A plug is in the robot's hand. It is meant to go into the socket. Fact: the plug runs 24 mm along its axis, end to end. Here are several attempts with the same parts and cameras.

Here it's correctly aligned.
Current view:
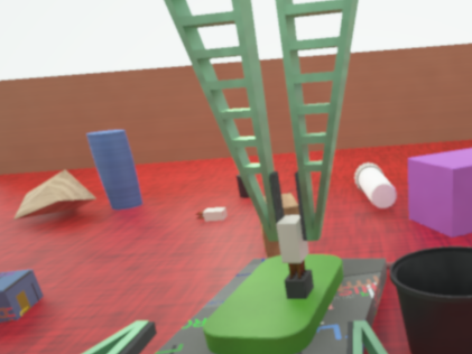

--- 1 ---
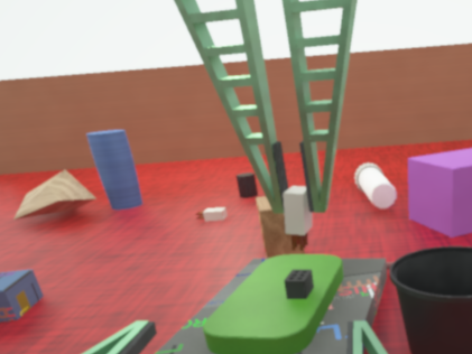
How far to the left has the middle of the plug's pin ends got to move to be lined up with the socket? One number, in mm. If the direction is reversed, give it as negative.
2
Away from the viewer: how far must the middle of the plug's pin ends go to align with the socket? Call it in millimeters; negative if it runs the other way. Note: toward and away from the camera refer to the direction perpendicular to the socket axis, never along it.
-3
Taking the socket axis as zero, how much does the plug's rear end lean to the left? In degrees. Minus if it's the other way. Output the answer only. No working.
-4.4

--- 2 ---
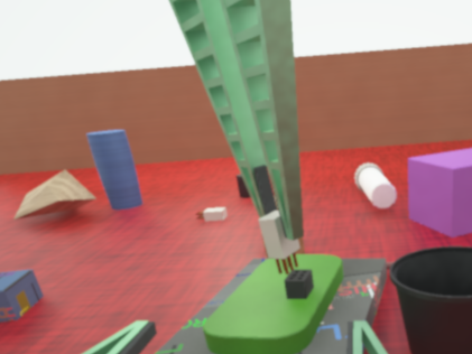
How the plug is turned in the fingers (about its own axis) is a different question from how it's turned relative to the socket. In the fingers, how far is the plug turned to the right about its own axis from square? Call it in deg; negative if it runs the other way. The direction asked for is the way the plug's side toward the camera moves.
23.6
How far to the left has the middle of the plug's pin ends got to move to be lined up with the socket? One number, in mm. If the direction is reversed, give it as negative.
-4
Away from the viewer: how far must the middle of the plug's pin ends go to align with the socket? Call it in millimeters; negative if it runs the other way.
0
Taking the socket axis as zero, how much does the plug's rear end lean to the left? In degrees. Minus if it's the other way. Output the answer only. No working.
5.5

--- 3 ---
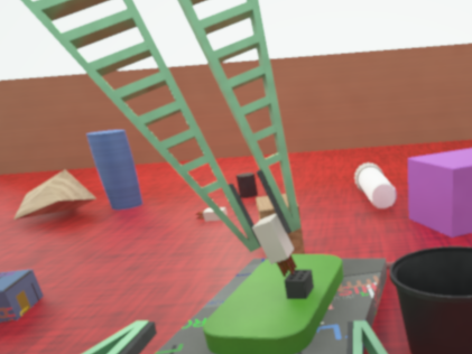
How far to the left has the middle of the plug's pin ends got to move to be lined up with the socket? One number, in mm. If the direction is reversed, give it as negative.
-3
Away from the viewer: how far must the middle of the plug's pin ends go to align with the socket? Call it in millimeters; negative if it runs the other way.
-2
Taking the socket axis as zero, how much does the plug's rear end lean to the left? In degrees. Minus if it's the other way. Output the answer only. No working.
17.7

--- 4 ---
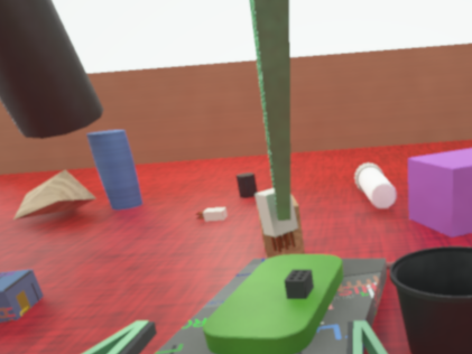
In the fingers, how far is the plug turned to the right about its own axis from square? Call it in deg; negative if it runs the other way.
30.7
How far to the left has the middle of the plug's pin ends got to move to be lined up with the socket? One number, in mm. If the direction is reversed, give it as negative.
-4
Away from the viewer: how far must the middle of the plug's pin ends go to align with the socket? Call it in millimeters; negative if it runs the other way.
-2
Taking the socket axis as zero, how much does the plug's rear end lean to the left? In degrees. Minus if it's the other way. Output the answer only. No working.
3.8

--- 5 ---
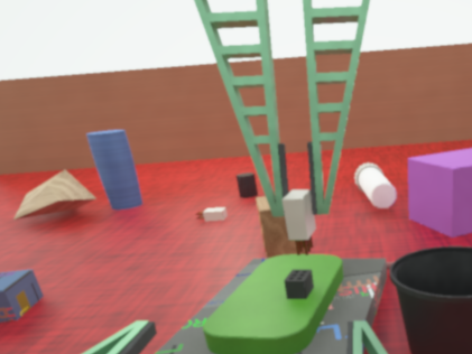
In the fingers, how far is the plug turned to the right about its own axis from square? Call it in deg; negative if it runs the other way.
-12.5
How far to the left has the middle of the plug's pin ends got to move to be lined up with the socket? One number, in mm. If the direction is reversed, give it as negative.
4
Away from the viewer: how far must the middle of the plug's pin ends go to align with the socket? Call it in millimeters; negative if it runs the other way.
1
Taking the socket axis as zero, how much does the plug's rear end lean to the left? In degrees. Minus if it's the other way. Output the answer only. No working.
1.6

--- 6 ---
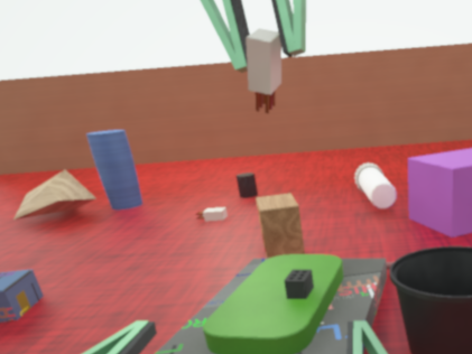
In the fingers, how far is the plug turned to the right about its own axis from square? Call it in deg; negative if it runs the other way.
-6.7
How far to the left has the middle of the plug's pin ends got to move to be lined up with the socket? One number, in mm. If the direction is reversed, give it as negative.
-3
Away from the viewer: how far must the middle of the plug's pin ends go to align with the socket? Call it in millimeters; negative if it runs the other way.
-1
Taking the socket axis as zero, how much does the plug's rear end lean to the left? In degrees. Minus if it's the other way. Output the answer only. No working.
-7.0

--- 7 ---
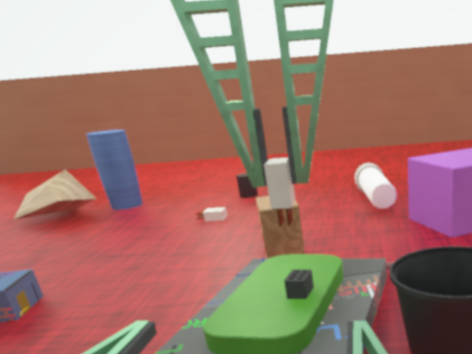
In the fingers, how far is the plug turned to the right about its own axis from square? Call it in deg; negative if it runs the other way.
-2.5
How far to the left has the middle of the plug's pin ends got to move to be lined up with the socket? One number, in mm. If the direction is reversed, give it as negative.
-2
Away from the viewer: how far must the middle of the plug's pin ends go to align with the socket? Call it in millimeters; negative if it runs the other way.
2
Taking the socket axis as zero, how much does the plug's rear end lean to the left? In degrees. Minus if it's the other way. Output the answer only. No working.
0.0
